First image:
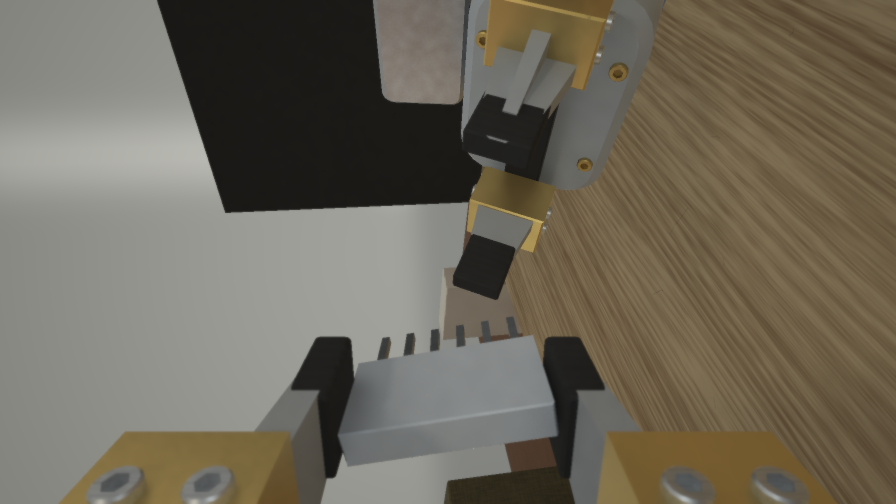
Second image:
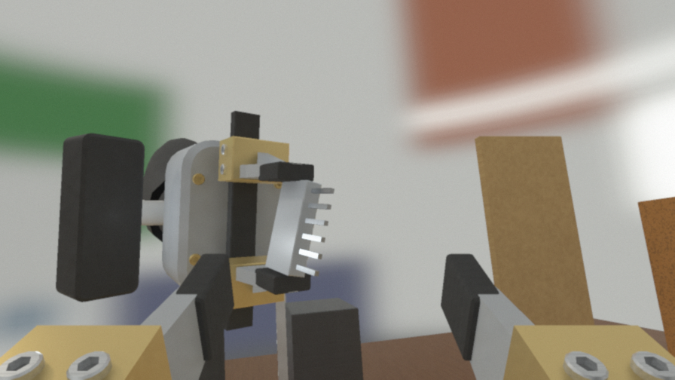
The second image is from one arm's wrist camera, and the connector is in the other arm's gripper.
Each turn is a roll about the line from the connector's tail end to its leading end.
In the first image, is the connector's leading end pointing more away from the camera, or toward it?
away
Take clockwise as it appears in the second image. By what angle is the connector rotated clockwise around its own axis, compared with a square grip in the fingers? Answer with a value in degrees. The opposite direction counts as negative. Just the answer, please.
+11
